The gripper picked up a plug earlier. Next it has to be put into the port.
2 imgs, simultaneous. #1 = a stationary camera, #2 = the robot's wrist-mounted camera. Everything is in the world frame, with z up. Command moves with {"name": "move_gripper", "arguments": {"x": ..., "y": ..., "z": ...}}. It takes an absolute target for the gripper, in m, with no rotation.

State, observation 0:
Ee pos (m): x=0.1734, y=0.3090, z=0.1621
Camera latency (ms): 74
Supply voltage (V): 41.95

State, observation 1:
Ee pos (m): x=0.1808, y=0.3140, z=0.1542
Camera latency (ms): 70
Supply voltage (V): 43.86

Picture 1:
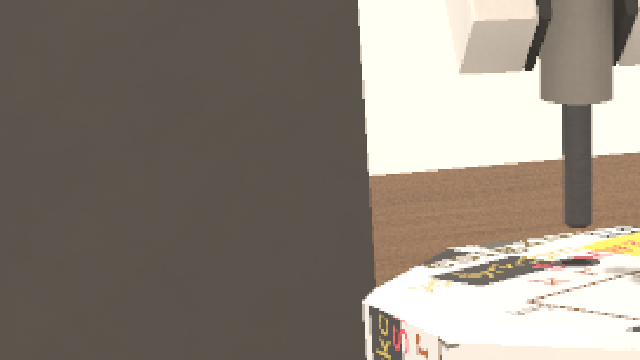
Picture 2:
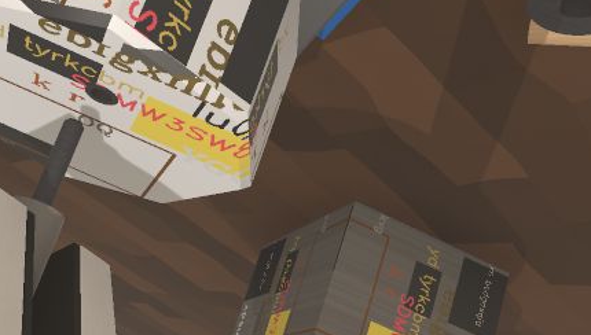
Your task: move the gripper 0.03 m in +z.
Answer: {"name": "move_gripper", "arguments": {"x": 0.1808, "y": 0.3140, "z": 0.1842}}
